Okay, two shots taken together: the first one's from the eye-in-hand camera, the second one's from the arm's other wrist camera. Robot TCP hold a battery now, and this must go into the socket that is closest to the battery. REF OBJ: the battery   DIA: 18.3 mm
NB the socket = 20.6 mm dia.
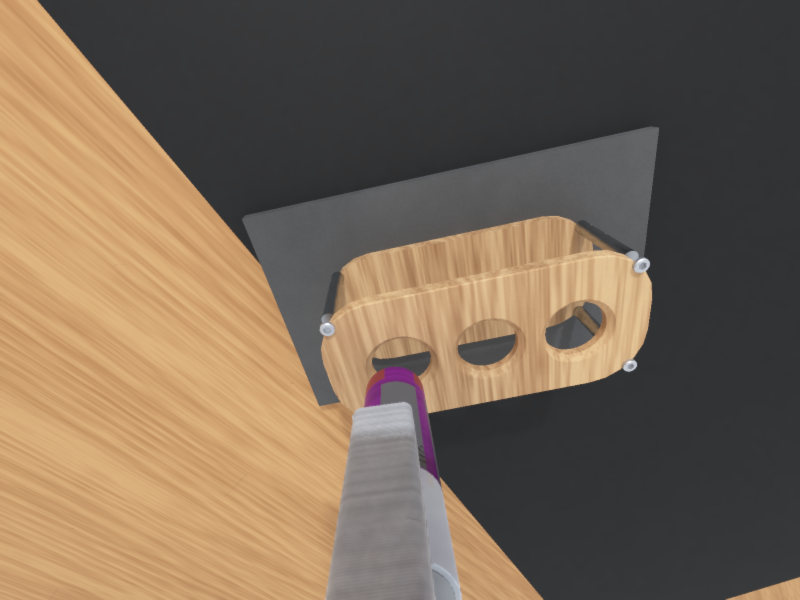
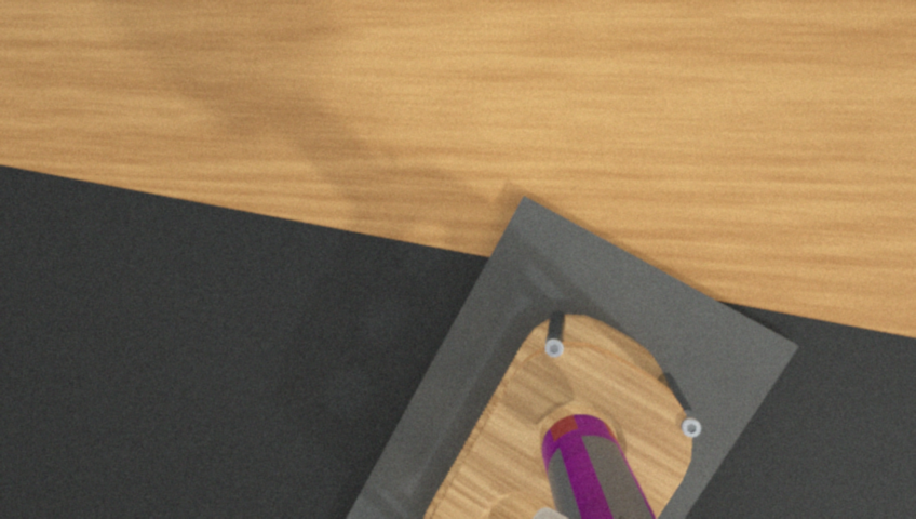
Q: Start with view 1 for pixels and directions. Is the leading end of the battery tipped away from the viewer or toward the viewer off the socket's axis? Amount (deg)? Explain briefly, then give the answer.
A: If it were straight, the battery would be seen about 42° from end-on
It's seen about 29° from end-on
Its tail end leans 42 - 29 = 13° toward the viewer, so its leading end points away from the viewer
=> away, 13°

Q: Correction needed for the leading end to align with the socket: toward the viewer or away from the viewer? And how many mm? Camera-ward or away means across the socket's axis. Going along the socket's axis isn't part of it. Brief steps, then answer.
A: View 1: leading end at [394, 392], socket at [402, 367]
View 2: leading end at [578, 447], socket at [577, 445]
Let g be the gap along the axis, d the offset away from view 1's camera, and s the offset to the right in view 1
s ≈ -3.1 mm
In view 1 it looks 7.7 mm out along the axis: 0.62 g + 0.78 d + 0.01 s = 7.7
In view 2 it looks 0.4 mm out along the axis: 0.4 g - 0.57 d + 0.72 s = 0.4
Solving: g = 9.7 mm, d = 2.2 mm
=> toward, 2.2 mm
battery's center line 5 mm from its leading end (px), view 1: [395, 400]
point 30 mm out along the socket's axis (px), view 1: [409, 438]
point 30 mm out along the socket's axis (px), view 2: [579, 506]
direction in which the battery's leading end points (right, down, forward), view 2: [-0.01, -0.20, 0.98]
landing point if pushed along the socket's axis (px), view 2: [578, 431]
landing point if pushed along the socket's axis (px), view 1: [393, 373]
